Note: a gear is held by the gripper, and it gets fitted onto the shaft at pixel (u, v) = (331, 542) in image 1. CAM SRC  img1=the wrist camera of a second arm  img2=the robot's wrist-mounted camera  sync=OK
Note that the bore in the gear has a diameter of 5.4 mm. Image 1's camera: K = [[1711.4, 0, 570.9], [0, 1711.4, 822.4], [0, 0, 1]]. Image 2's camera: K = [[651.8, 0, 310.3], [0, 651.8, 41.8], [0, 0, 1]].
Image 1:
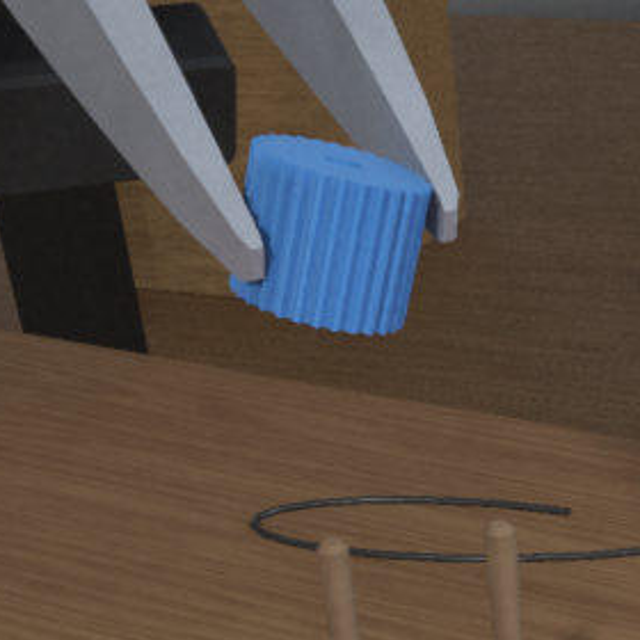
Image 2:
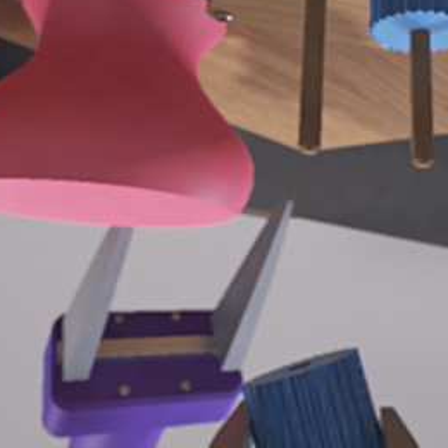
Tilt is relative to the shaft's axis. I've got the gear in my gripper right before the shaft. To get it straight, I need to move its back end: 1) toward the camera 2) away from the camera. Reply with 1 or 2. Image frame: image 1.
1
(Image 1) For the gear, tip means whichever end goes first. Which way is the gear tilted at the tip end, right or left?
Left
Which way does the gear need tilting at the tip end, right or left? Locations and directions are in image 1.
Right
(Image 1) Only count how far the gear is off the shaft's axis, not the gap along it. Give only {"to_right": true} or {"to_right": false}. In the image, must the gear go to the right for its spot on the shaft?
{"to_right": false}
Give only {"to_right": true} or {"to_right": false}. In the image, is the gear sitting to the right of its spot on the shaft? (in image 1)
{"to_right": true}
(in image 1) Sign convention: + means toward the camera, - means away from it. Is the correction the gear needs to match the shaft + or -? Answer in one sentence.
The correction is -.
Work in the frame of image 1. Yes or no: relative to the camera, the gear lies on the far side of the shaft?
No
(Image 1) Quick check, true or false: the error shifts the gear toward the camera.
True
